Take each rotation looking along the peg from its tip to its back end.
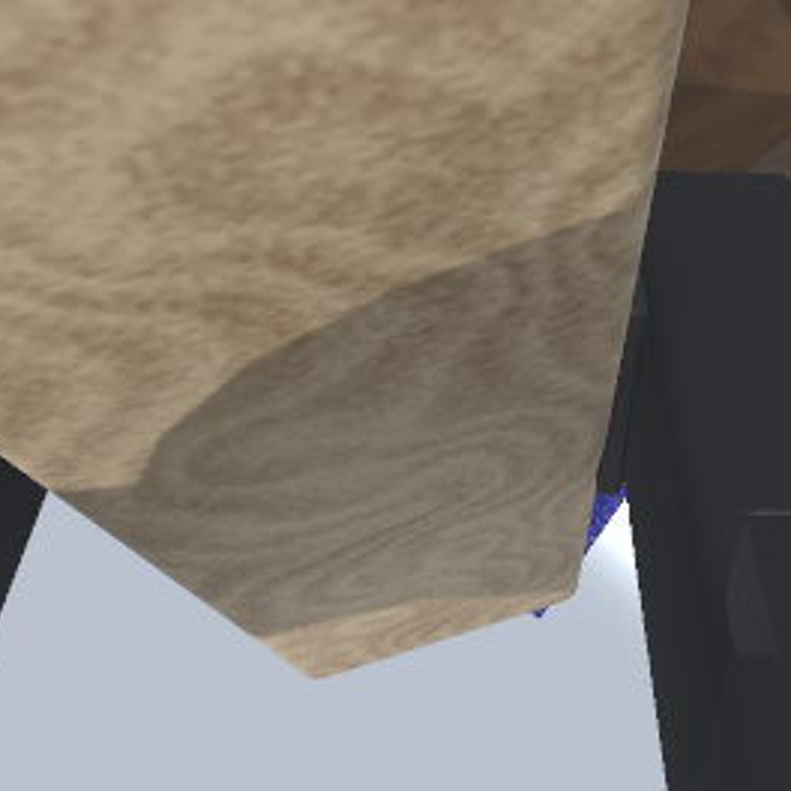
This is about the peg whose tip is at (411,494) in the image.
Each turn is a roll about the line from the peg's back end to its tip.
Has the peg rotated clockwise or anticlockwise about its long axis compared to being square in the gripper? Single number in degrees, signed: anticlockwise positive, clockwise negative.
-16
